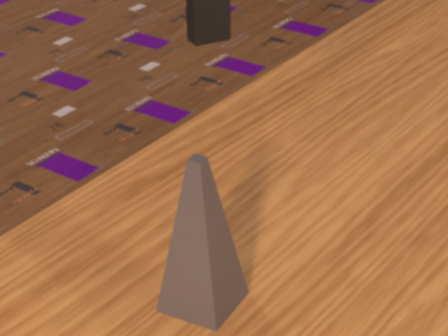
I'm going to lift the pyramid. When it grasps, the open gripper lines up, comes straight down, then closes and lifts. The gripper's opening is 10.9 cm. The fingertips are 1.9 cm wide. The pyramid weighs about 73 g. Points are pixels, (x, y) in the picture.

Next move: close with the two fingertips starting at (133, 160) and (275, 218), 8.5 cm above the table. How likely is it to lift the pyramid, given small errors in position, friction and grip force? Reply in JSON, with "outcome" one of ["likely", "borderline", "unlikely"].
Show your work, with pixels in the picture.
Way in: clear.
The fingers overlap it by 2.0 cm from their tips.
Width at the pads: 1.7 cm
Once gripped, the pads press on it about 10° from head-on.
Weight: about 73 g
Center of mass: (201, 261), 0.0 cm horizontally from the middle of where it's gripped
The pads can hold that.
Answer: {"outcome": "likely"}
